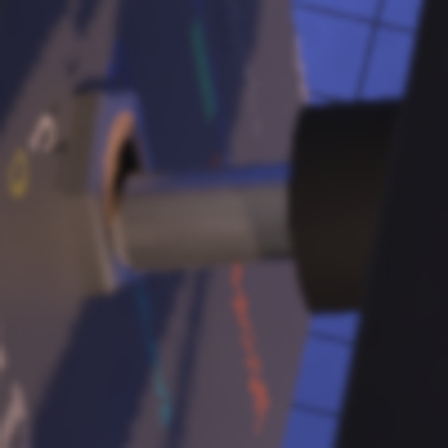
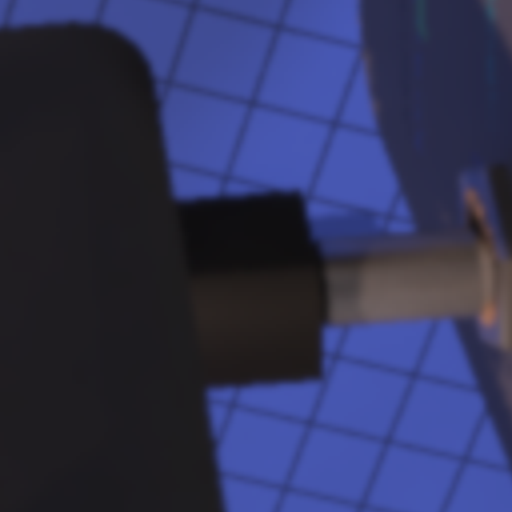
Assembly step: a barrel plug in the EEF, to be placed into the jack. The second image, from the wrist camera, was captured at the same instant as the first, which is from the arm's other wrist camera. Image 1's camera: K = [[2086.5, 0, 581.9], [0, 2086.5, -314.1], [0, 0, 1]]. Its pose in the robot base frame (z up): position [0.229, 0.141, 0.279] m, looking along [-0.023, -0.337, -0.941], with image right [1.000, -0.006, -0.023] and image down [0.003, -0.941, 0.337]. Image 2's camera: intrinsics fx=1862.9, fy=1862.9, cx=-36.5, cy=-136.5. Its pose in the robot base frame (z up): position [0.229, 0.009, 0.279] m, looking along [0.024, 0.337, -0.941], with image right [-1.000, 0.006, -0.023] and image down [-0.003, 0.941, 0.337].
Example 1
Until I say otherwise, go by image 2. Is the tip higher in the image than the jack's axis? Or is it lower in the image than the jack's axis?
lower
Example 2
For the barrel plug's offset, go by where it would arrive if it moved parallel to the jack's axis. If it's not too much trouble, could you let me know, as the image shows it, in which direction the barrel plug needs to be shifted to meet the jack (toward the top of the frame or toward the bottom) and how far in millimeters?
Toward the top of the frame, 1 mm
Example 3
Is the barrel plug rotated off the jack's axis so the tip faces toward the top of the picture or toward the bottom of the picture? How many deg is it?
0°
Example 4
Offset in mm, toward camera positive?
3 mm
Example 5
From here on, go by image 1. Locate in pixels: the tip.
(121, 224)
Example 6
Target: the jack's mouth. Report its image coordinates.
(127, 188)
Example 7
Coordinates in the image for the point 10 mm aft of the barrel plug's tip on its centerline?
(293, 210)
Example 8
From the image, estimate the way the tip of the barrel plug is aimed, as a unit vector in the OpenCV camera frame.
[-0.99, 0.09, 0.06]
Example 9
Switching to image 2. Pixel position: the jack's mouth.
(479, 256)
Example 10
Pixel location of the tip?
(487, 270)
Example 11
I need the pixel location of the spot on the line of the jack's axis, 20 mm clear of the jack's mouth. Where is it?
(165, 281)
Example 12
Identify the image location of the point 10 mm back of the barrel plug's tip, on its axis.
(325, 282)
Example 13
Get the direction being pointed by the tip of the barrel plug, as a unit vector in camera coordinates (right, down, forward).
[0.99, -0.09, -0.06]
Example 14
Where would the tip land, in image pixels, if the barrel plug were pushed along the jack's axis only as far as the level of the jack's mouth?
(489, 269)
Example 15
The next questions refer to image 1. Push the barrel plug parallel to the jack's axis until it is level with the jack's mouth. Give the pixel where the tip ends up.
(118, 224)
